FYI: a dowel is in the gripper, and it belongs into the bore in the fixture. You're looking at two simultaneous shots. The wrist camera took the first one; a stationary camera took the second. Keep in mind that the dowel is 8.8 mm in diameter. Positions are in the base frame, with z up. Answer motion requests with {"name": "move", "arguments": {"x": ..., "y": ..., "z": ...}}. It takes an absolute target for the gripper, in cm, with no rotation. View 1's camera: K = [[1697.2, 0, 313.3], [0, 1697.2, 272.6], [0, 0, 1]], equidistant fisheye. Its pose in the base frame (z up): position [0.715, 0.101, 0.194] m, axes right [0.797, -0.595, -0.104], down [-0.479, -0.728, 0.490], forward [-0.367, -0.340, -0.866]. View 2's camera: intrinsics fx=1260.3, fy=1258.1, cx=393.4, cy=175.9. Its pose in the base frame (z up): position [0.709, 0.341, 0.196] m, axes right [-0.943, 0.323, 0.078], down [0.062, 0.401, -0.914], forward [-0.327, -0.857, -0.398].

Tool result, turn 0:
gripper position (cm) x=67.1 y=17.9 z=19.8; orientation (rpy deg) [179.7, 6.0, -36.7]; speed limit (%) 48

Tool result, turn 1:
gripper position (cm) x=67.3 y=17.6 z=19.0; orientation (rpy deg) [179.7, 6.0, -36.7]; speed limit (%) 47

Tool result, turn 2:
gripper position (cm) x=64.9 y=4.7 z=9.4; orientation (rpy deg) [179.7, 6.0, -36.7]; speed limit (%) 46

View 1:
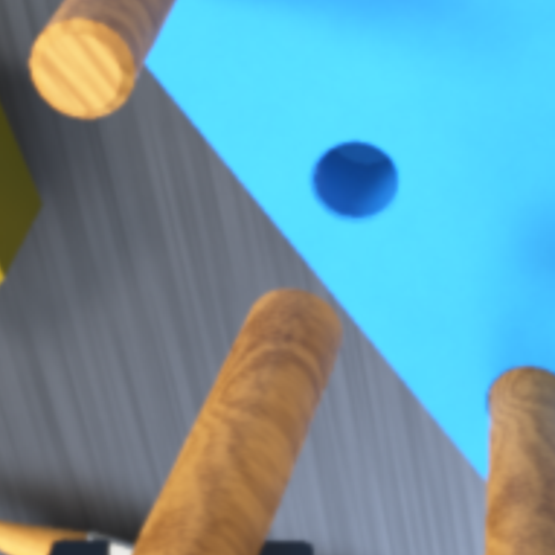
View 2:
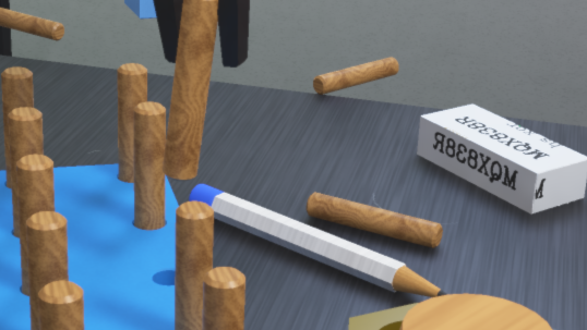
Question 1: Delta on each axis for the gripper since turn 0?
x=-2.2 y=-13.2 z=-10.4
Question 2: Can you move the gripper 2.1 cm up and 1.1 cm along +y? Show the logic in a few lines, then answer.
Now at x=64.9 y=4.7 z=9.4
Move by x=0.0 y=1.1 z=2.1
x: 64.9 + 0.0 = 64.9
y: 4.7 + 1.1 = 5.8
z: 9.4 + 2.1 = 11.5
Answer: {"name": "move", "arguments": {"x": 64.9, "y": 5.8, "z": 11.5}}
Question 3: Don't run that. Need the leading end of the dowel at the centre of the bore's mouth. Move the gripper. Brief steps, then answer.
Now at x=64.9 y=4.7 z=9.4
Move by x=0.2 y=-0.2 z=-3.0
x: 64.9 + 0.2 = 65.1
y: 4.7 - 0.2 = 4.5
z: 9.4 - 3.0 = 6.4
Answer: {"name": "move", "arguments": {"x": 65.1, "y": 4.5, "z": 6.4}}
